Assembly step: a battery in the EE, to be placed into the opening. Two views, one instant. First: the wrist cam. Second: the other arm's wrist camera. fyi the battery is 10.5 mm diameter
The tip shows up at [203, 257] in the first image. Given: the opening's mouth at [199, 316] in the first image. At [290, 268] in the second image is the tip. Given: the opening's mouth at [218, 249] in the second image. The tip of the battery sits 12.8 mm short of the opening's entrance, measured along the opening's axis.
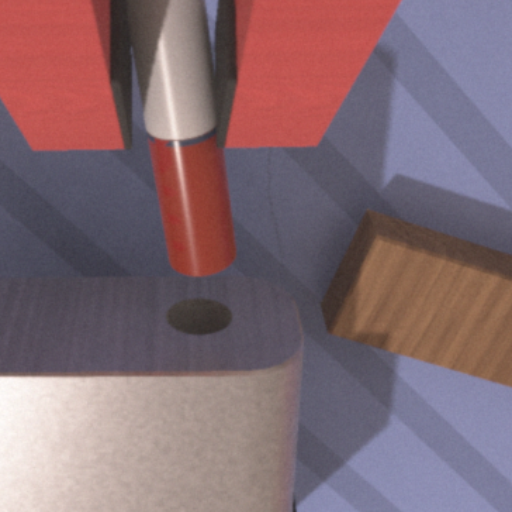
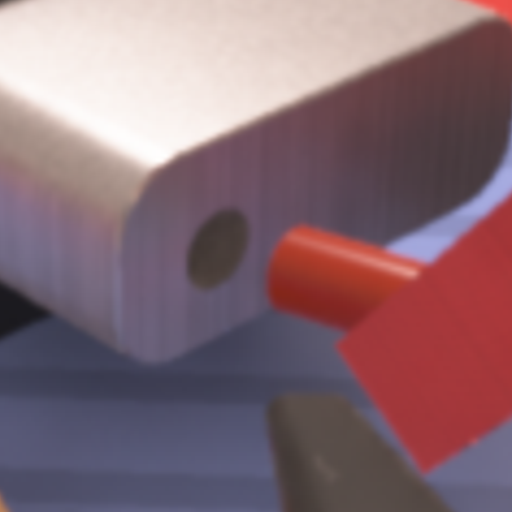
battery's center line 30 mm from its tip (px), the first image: [176, 79]
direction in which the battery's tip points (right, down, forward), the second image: [-0.77, -0.29, 0.56]
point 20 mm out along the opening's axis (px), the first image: [199, 206]
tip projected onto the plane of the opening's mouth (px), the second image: [215, 229]
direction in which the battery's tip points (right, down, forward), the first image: [0.14, 0.81, 0.56]
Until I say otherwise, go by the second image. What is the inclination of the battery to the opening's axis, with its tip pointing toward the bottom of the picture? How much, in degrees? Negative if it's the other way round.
9.2
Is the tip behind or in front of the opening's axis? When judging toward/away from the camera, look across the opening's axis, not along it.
in front
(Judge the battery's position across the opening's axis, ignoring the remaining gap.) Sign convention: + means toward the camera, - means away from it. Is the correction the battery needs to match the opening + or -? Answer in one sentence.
The correction is -.
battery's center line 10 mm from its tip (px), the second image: [360, 290]
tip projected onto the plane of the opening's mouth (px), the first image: [202, 326]
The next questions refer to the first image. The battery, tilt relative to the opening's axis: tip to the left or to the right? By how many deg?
right, 7.2 degrees
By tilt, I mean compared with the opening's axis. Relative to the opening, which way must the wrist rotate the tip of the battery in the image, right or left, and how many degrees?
Left, 7.2 degrees
